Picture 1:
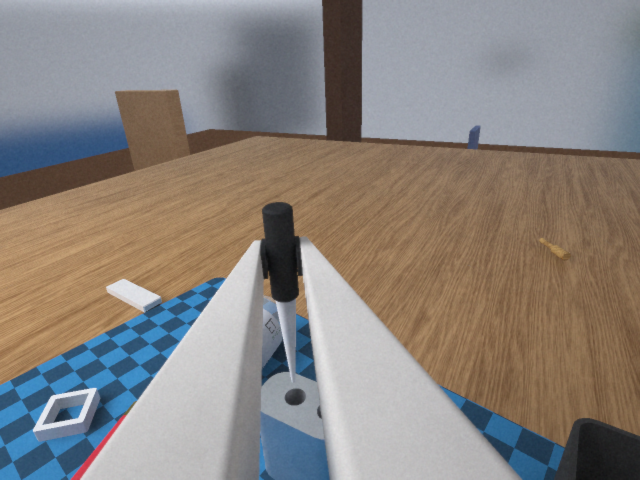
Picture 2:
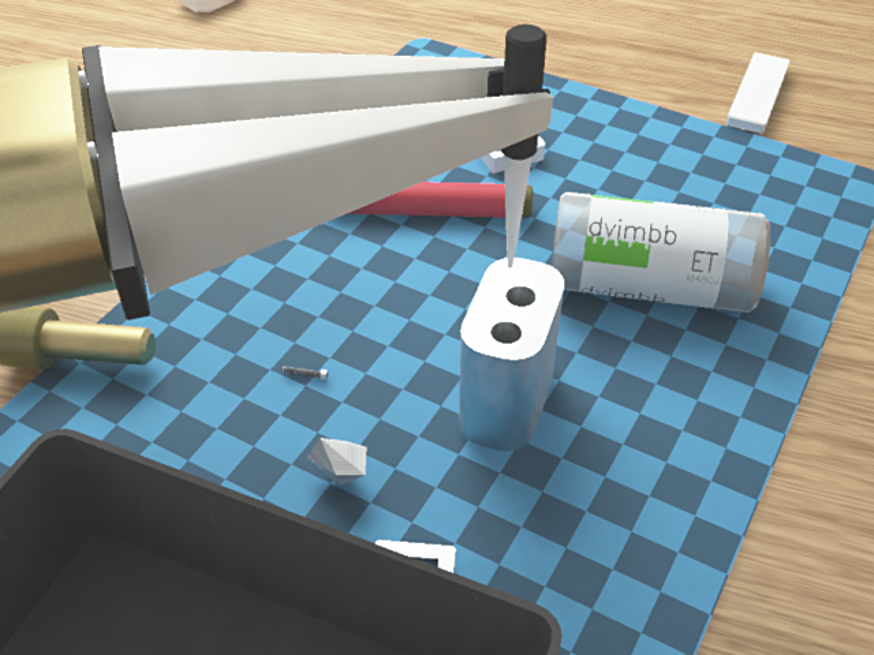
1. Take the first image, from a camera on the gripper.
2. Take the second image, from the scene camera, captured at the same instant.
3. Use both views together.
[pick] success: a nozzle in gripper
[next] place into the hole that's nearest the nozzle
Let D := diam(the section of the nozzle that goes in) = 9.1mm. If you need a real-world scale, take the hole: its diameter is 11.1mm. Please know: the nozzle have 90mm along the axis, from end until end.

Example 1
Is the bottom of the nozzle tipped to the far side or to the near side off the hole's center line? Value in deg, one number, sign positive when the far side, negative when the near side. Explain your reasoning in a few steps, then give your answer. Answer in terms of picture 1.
If it were straight, the nozzle would be seen about 45° from end-on
It's seen about 45° from end-on
Its rear end leans 45 - 45 = 0°
So: 0

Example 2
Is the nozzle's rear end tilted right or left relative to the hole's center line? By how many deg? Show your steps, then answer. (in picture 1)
Bottom at [293, 381]
50 mm back along its center line: [285, 293]
If it were straight, that would be at [285, 293]
The difference has a component of 0.0 px left
At about 2.36 px/mm, that's 0.0 / 2.36 = 0.0 mm
Its rear end leans asin(0.0 / 50) = 0° that way
So: 0°

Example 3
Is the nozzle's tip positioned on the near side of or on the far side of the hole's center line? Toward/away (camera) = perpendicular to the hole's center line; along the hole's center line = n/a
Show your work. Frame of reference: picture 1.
Picture 1: bottom at [293, 381], hole at [295, 396]
Picture 2: bottom at [510, 266], hole at [520, 296]
Let g be the gap along the axis, d the offset away from picture 1's camera, and s the offset to the right in picture 1
s ≈ -0.2 mm
In picture 1 it looks 7.0 mm out along the axis: 0.68 g + 0.74 d = 7.0
In picture 2 it looks -4.5 mm across the axis (right is positive): 0.91 d + 0.42 s = -4.5
Solving: g = 15.6 mm, d = -4.9 mm
So: Near side
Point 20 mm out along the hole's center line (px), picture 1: [292, 367]
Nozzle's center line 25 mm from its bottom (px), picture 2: [514, 210]
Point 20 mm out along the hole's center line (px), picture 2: [524, 254]
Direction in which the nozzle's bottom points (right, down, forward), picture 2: [0.00, 0.69, 0.72]
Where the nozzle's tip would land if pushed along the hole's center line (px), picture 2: [507, 299]
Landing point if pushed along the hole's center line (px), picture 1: [295, 404]
